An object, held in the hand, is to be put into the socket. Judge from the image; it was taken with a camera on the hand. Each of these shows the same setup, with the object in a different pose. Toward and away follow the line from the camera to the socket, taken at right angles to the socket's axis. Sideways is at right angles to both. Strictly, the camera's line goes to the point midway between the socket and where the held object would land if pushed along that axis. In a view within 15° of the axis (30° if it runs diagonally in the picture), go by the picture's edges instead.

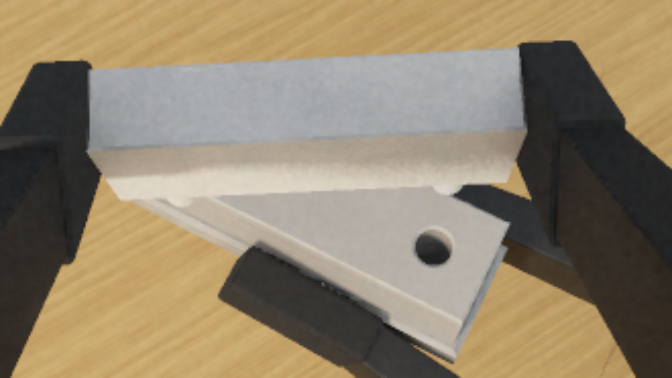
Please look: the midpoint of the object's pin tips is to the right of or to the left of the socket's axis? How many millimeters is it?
left, 0.1 mm
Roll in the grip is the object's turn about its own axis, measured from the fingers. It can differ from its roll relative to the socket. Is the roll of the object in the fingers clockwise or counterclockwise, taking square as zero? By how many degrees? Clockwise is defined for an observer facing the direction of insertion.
0.0°
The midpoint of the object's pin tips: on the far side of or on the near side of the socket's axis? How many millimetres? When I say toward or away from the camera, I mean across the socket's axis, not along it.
0.0 mm
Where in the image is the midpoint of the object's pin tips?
(314, 184)
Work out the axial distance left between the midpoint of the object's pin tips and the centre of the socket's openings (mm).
2.0 mm

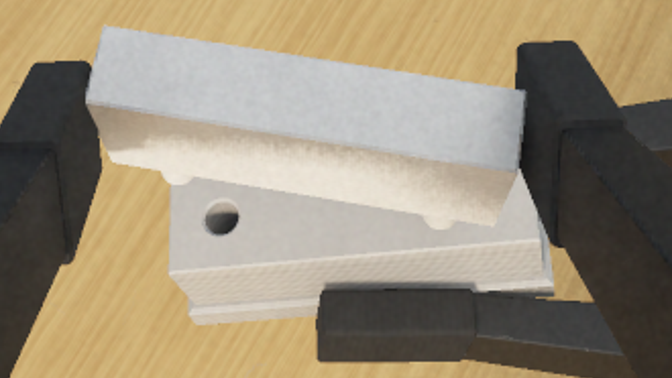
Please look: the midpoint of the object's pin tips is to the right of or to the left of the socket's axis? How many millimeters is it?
left, 4.5 mm
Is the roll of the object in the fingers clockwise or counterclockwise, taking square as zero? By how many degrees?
clockwise, 12.2°
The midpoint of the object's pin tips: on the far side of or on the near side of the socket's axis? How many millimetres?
far side, 1.8 mm
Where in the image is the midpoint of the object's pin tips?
(307, 191)
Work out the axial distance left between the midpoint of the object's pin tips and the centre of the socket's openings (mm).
6.6 mm

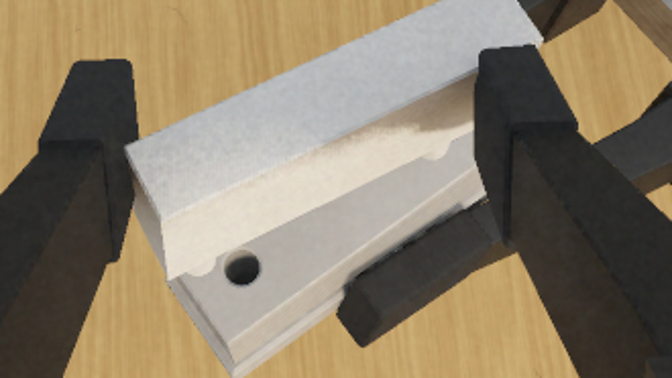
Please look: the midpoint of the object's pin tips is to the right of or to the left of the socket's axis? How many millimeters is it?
left, 4.5 mm
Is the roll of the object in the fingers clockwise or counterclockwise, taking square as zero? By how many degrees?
counterclockwise, 26.6°
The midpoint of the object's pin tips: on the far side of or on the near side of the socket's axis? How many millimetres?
near side, 3.7 mm
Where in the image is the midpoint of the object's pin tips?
(316, 201)
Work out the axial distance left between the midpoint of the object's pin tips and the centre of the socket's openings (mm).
7.3 mm
